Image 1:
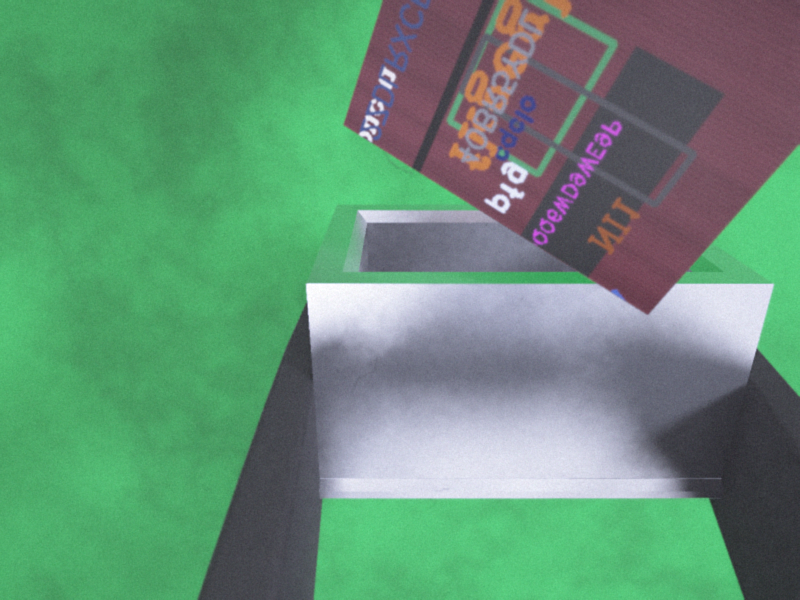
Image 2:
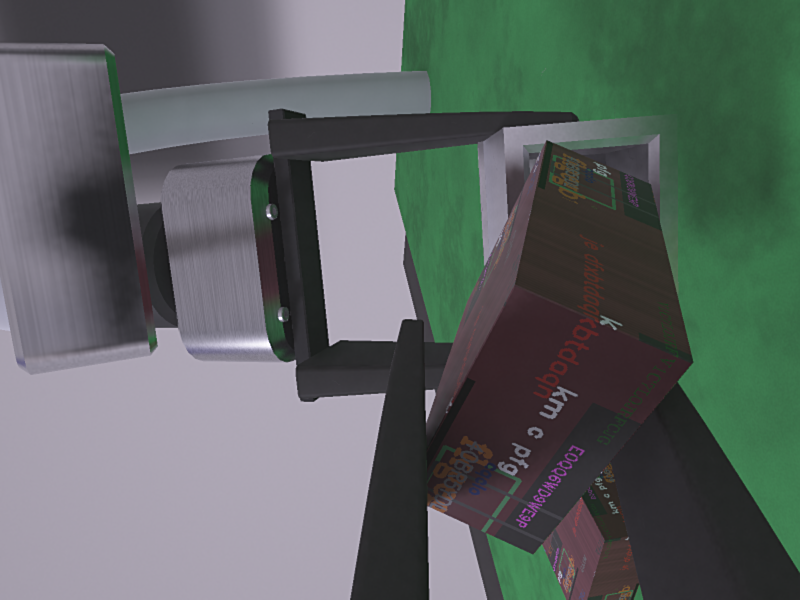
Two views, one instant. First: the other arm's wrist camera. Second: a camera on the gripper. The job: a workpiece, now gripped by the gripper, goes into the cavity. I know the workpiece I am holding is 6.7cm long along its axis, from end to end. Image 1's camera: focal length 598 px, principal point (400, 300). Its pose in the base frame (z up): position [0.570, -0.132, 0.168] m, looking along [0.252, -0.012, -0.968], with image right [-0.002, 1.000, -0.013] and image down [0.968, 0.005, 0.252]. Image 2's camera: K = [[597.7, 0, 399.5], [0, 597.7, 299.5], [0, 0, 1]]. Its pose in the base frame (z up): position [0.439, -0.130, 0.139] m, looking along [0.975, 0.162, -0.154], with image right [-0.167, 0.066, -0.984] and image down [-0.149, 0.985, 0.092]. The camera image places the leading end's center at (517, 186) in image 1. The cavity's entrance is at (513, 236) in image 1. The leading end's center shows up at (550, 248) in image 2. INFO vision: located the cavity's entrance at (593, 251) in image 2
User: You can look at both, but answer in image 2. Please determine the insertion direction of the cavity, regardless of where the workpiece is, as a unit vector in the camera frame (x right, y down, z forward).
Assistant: [-0.01, -0.16, 0.99]

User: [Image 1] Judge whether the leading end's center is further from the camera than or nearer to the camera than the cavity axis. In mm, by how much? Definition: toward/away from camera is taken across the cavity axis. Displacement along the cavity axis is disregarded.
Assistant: nearer, 14.9 mm

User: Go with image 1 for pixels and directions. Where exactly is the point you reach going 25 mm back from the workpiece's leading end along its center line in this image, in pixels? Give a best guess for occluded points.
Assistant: (614, 15)

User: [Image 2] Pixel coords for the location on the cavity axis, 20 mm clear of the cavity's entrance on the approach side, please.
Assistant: (622, 258)

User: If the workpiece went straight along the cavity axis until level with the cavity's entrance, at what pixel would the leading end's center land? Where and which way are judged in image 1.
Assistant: (511, 265)

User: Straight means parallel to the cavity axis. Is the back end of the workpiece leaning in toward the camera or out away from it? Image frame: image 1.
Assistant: toward

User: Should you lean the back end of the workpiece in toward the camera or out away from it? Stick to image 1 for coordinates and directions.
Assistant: away

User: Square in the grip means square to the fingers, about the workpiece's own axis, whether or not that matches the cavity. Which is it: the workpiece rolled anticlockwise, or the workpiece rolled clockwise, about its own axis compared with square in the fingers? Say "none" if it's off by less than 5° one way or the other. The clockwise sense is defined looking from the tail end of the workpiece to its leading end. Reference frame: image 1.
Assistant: clockwise

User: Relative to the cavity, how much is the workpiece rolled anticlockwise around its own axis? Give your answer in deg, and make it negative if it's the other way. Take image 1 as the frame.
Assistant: -26

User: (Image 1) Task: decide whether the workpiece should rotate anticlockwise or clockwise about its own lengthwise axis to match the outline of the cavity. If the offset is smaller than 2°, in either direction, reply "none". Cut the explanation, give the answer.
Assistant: anticlockwise

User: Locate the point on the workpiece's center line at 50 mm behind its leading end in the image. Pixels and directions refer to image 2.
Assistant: (534, 372)

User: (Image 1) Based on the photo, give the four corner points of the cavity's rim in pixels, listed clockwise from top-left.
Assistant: (367, 212), (632, 212), (704, 267), (356, 267)

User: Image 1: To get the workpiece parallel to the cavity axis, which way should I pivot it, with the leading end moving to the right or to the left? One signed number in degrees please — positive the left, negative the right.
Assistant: -23

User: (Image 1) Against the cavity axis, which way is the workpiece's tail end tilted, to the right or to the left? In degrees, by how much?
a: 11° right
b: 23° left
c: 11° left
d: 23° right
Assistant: d

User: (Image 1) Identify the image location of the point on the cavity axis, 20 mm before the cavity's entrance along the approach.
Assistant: (522, 118)

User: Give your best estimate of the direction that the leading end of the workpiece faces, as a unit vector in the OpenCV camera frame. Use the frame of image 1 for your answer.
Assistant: [-0.34, 0.70, 0.63]

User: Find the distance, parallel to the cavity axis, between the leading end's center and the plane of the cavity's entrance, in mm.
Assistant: 12.3 mm

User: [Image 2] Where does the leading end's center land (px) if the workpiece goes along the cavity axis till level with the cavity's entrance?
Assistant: (538, 244)
